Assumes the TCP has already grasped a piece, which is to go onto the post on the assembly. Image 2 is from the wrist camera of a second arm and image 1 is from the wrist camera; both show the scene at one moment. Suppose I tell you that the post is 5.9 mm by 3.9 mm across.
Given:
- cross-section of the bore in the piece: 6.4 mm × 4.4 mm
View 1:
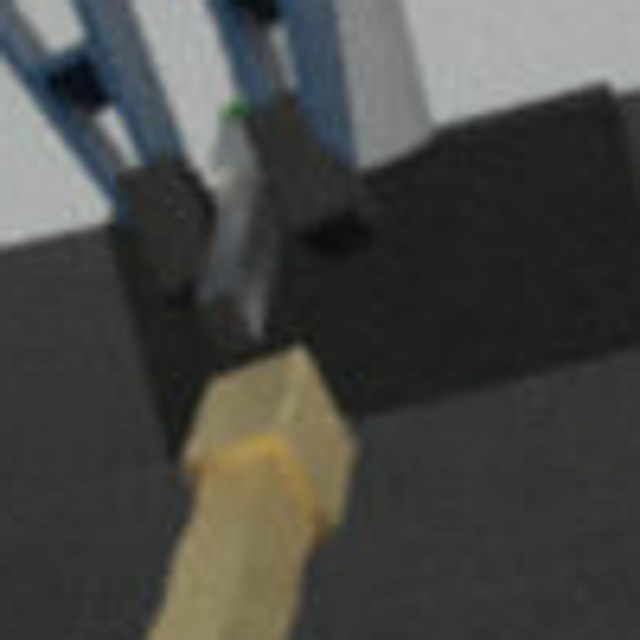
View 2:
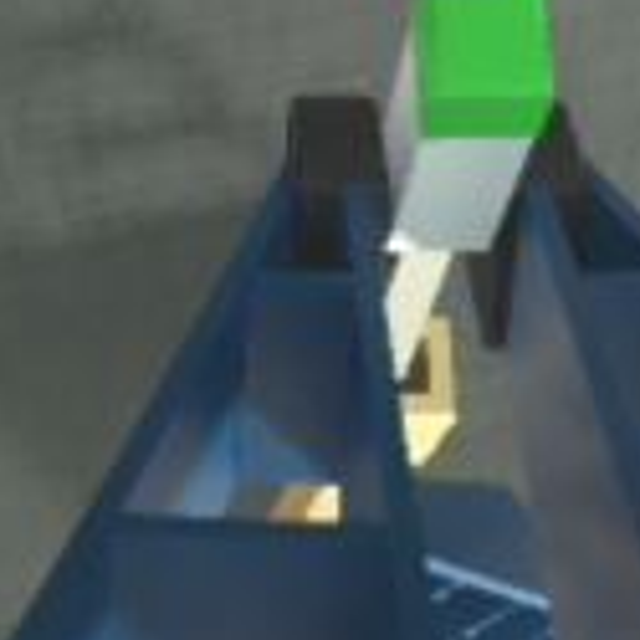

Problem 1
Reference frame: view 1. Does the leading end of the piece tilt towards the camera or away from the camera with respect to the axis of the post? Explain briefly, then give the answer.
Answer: Leading end at [282, 416]
30 mm back along its center line: [235, 583]
If it were straight, that would be at [255, 570]
The difference has a component of 17.2 px away from the camera
At about 10.96 px/mm, that's 17.2 / 10.96 = 1.6 mm
Its tail end leans asin(1.6 / 30) = 3° that way, so its leading end points towards the camera
=> towards
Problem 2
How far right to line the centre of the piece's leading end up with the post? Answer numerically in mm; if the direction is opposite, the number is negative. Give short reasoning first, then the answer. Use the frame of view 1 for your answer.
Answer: Leading end at [282, 416], post at [226, 324]
Gap along the axis ≈ 17.0 mm
Pushed straight on, it lands at [295, 344]
Its miss has a component of 71.2 px right
Scale that way ≈ 10.44 px/mm
Offset = 71.2 / 10.44 = 6.8 mm
=> -6.8
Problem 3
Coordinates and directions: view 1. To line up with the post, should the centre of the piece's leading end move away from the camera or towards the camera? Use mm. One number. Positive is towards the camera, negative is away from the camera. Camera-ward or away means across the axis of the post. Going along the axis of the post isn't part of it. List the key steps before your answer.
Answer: View 1: leading end at [282, 416], post at [226, 324]
View 2: leading end at [408, 366], post at [379, 349]
Let g be the gap along the axis, d the offset away from view 1's camera, and s the offset to the right in view 1
s ≈ 6.8 mm
In view 1 it looks 7.0 mm out along the axis: 0.39 g + 0.92 d - 0.03 s = 7.0
In view 2 it looks 0.8 mm out along the axis: 0.38 g - 0.51 d - 0.77 s = 0.8
Solving: g = 16.8 mm, d = 0.7 mm
=> +0.7
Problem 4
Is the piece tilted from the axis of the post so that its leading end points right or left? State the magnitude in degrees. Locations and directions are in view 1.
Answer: 2° right
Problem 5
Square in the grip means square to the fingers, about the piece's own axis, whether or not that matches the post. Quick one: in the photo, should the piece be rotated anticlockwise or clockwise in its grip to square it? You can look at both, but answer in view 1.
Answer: It should be rotated clockwise in its grip.
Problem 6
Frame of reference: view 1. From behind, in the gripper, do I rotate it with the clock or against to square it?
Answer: with
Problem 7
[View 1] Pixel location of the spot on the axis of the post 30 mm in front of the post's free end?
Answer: [194, 455]
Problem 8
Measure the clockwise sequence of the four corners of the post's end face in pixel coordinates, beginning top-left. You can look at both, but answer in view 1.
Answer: [194, 306], [231, 290], [258, 342], [221, 357]
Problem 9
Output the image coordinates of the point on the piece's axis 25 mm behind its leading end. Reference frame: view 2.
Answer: [363, 437]
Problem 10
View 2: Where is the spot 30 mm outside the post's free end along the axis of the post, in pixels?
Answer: [345, 446]
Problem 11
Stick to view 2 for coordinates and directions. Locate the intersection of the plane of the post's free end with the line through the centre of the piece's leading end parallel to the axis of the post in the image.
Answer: [431, 304]
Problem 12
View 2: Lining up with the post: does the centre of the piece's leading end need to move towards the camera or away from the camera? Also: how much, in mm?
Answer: 6.1 mm towards
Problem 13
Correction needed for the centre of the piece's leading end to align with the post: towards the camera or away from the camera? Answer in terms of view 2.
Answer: towards
